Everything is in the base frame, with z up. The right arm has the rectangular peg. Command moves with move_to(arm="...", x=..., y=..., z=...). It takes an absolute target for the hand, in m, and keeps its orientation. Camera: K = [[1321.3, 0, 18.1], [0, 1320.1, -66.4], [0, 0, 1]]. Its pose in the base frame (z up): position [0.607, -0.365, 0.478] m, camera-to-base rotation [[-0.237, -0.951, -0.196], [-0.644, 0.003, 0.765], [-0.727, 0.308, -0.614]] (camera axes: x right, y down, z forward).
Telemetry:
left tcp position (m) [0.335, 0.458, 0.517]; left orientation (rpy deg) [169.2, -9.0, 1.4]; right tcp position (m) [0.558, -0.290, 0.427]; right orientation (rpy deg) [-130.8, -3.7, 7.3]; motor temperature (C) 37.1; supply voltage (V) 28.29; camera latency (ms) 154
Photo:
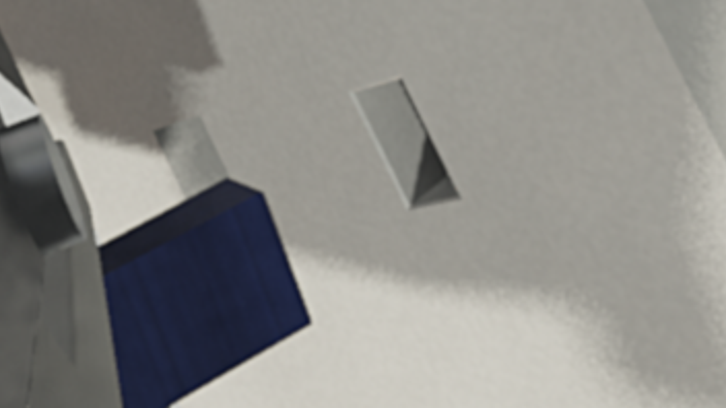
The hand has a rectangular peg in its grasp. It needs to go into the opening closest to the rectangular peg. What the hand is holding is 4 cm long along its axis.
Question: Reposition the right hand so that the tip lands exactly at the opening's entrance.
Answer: move_to(arm="right", x=0.556, y=-0.287, z=0.404)
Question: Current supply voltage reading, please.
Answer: 28.29 V
